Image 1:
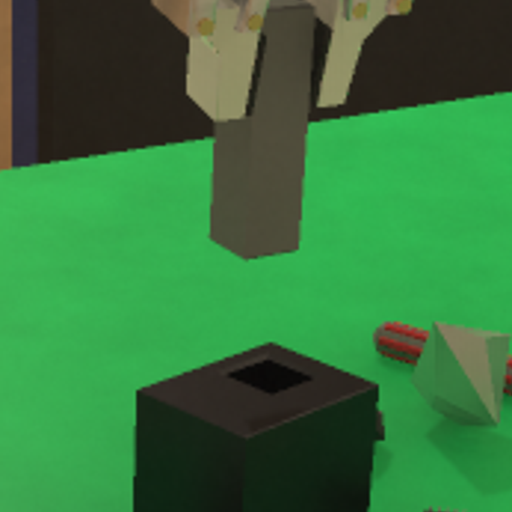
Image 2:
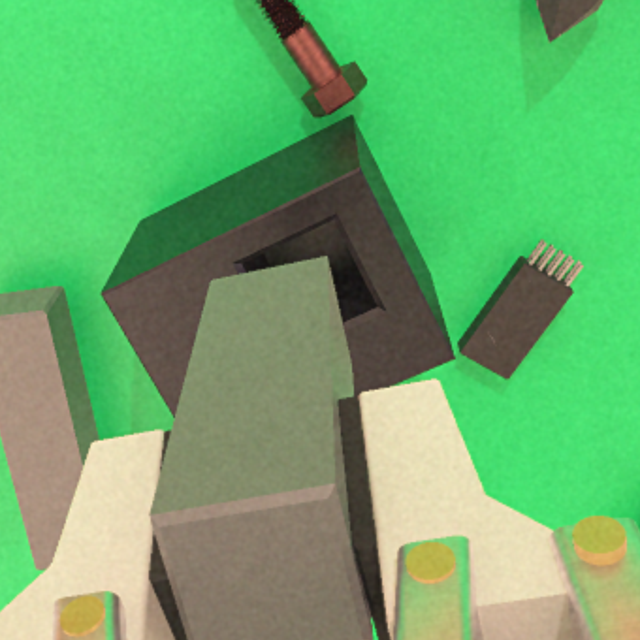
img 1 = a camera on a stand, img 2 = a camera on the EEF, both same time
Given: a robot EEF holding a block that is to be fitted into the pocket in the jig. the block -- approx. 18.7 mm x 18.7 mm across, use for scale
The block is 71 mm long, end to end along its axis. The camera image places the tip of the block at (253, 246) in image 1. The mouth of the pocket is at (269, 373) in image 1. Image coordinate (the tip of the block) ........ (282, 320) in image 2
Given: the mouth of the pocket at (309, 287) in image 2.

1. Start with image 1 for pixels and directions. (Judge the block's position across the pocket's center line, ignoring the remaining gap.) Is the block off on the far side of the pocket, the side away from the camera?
Yes
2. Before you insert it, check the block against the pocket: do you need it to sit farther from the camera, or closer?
Closer
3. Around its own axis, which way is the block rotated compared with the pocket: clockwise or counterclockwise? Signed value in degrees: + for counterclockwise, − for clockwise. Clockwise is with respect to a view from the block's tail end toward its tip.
-14
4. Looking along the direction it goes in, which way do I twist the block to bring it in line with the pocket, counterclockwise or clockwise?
Twist it 14° counterclockwise.
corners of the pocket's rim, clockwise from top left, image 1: (222, 371), (267, 355), (317, 374), (271, 392)
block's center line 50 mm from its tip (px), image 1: (263, 74)
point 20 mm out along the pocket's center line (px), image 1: (273, 309)
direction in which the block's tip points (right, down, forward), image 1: [-0.05, 0.89, 0.45]
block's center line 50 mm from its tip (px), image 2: (270, 479)
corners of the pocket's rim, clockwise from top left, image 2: (241, 265), (333, 221), (378, 309), (287, 350)
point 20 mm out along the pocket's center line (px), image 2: (308, 326)
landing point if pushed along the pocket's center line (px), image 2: (288, 249)
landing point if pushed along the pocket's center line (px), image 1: (247, 364)
